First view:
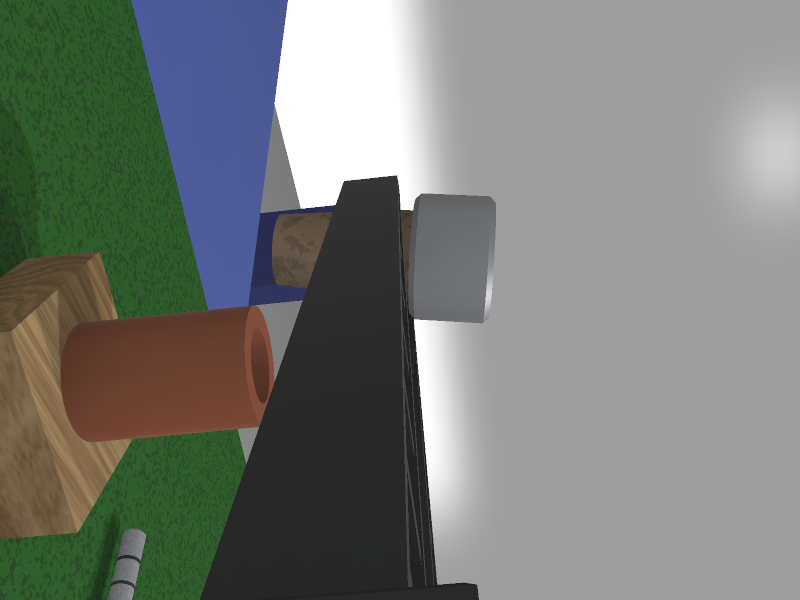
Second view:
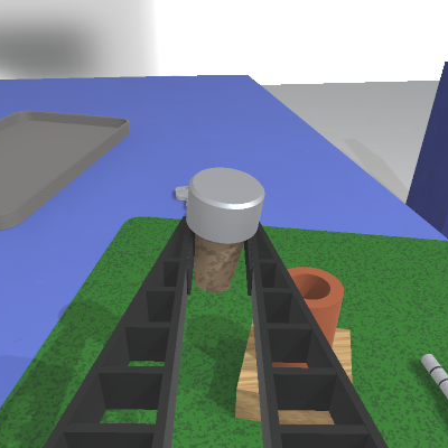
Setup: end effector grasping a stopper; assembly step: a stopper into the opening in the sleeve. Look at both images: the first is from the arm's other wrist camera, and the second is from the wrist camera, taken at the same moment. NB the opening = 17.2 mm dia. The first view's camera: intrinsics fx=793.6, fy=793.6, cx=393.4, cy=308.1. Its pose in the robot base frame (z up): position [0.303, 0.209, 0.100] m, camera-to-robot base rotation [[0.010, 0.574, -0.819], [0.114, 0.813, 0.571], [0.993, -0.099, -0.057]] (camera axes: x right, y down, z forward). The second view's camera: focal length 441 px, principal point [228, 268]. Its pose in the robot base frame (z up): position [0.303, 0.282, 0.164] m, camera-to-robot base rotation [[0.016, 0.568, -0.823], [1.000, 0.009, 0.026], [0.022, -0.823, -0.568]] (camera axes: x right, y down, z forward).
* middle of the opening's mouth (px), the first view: [260, 365]
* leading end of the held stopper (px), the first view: [280, 249]
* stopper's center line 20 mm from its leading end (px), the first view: [389, 255]
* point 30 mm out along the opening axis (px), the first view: [392, 352]
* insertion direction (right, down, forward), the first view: [-0.99, 0.10, 0.06]
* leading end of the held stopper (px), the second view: [213, 280]
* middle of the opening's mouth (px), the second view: [308, 286]
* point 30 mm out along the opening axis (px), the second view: [319, 219]
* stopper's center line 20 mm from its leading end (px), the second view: [220, 234]
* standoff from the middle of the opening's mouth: 1.37 cm
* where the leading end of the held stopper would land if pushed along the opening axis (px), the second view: [213, 310]
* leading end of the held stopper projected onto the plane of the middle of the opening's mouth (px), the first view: [206, 257]
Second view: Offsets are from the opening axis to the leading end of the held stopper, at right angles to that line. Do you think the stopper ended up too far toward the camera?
Yes
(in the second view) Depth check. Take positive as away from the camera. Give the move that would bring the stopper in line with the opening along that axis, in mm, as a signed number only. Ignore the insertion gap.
+20.0
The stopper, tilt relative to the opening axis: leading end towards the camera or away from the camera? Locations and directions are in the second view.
away
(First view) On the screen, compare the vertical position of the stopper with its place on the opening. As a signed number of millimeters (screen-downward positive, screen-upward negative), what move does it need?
+22.9 mm
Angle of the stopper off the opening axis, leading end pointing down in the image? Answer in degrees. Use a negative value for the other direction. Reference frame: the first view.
-8.9
